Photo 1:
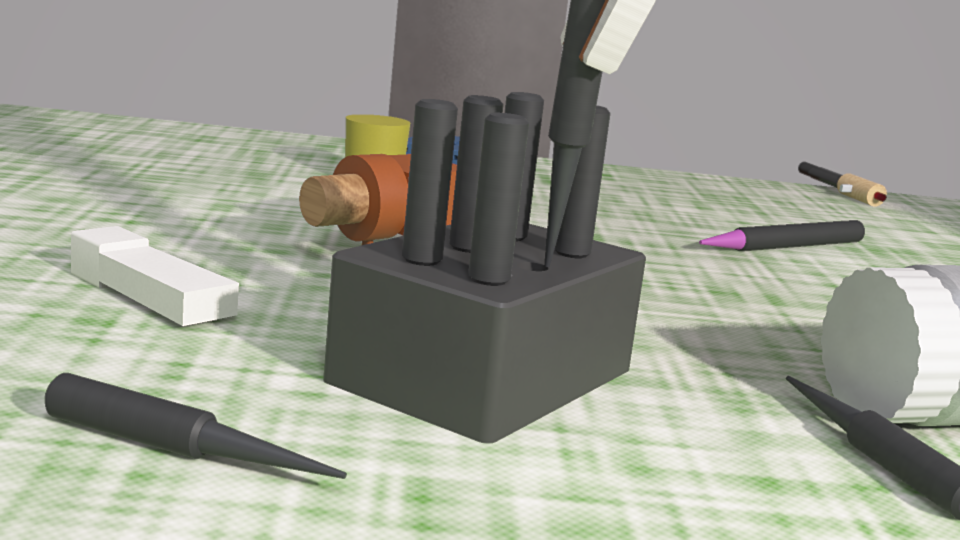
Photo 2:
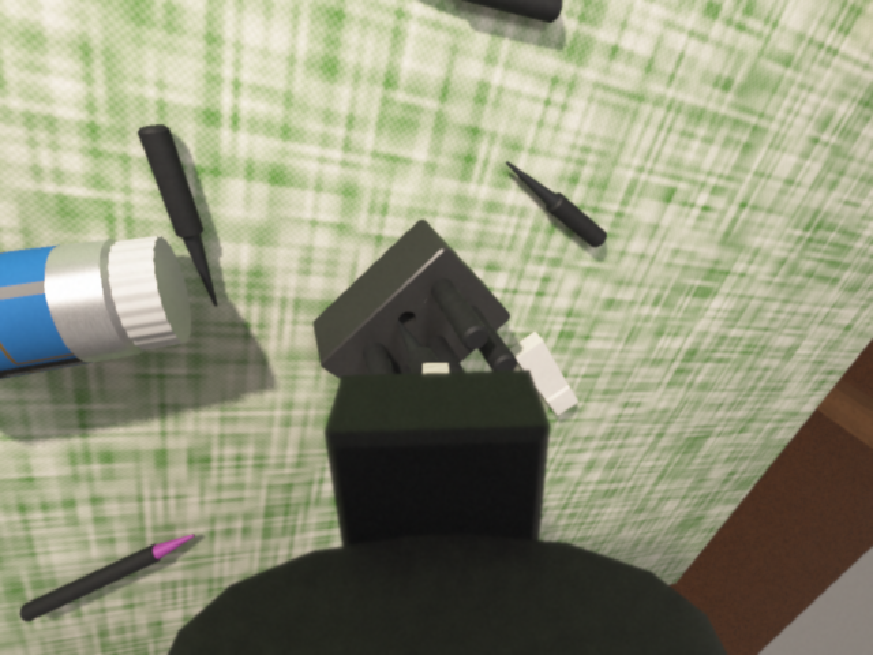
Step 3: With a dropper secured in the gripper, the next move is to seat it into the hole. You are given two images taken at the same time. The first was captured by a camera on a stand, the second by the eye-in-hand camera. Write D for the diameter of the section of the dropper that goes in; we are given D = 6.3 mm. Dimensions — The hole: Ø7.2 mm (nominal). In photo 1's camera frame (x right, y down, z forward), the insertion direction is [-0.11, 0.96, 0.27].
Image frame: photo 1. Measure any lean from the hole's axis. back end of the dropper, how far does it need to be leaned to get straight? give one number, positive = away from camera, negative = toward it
+7°

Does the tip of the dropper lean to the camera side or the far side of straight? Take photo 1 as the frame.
It leans to the far side, by 7°.

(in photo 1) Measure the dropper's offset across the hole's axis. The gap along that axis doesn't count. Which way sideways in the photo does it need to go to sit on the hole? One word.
left

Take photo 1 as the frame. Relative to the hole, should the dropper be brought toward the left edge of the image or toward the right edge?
It should be brought toward the left edge.

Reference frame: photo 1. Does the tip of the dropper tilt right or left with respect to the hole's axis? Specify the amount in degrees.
Left, 2°

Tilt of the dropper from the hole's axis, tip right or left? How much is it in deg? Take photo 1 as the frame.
Left, 2°
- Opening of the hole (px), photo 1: (532, 266)
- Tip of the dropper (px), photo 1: (546, 265)
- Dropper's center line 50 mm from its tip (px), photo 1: (584, 47)
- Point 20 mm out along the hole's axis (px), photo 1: (543, 179)
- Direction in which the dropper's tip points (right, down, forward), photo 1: [-0.13, 0.91, 0.39]
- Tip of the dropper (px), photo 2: (398, 322)
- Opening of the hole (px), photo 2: (407, 319)
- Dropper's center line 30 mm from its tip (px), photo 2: (420, 359)
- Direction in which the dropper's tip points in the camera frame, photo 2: [-0.31, -0.41, 0.86]
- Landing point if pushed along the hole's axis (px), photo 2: (398, 321)
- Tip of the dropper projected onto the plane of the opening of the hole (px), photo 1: (546, 266)

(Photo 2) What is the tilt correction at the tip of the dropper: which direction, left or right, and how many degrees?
Right, 3°
